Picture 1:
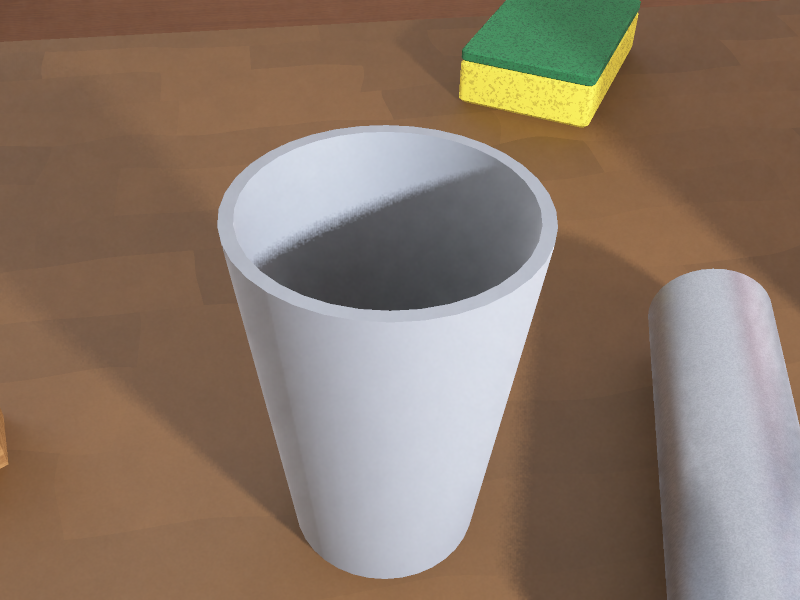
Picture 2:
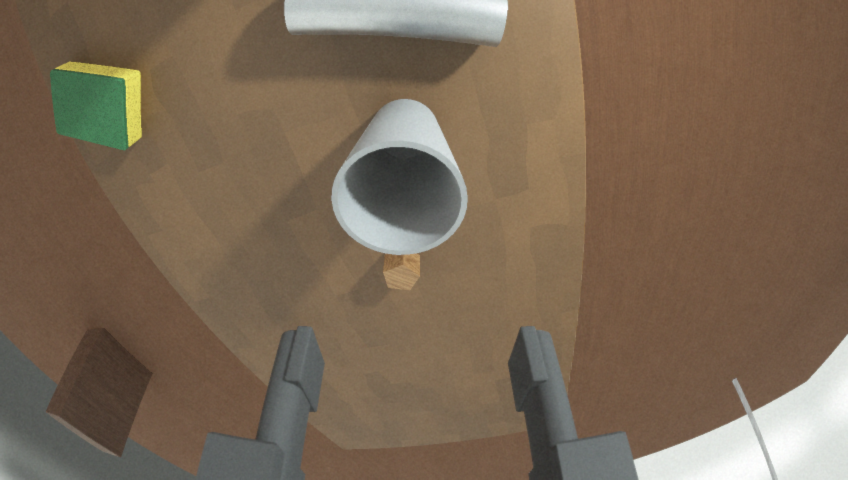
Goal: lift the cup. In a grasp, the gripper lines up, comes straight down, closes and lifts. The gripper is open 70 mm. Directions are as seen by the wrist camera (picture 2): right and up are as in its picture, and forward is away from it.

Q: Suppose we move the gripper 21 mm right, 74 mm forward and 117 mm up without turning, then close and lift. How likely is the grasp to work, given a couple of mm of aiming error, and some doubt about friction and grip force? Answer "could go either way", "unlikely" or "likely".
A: unlikely

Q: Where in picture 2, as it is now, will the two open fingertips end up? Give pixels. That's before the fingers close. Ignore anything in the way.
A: [394, 100] and [515, 104]

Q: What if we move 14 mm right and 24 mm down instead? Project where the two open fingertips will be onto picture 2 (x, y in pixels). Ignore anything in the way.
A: [360, 406] and [545, 401]

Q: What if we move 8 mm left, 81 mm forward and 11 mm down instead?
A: [344, 325] and [465, 326]
